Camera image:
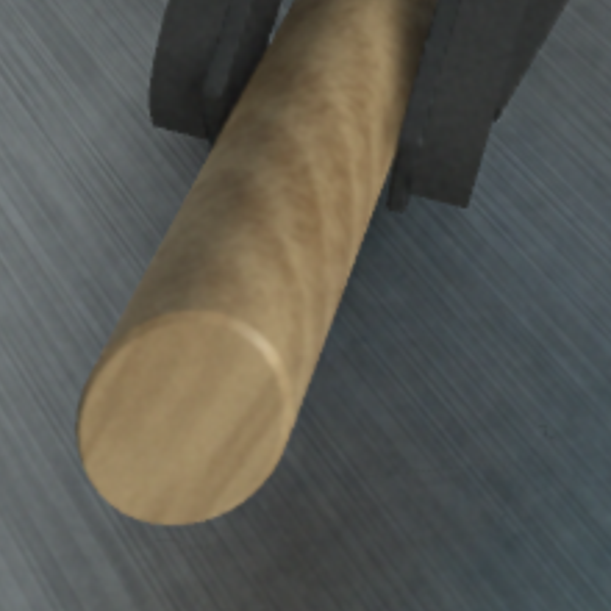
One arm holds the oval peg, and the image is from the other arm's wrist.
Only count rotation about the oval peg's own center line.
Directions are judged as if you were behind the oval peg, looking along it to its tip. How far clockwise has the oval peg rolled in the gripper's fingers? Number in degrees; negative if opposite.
-17

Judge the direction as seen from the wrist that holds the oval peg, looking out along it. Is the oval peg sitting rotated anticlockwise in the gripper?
yes
